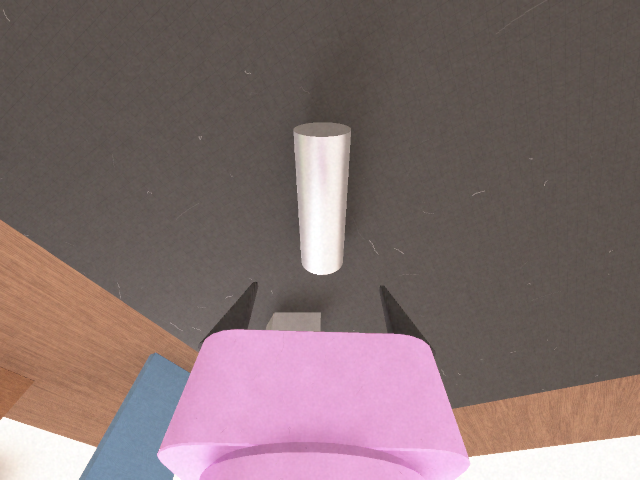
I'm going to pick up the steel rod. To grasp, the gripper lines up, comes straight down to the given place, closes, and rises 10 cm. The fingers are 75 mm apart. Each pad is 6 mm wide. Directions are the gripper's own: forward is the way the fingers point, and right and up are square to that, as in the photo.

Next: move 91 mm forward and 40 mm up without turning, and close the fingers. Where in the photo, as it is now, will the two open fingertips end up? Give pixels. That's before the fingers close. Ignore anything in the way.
[276, 166] and [369, 169]

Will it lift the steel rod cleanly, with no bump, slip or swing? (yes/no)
no
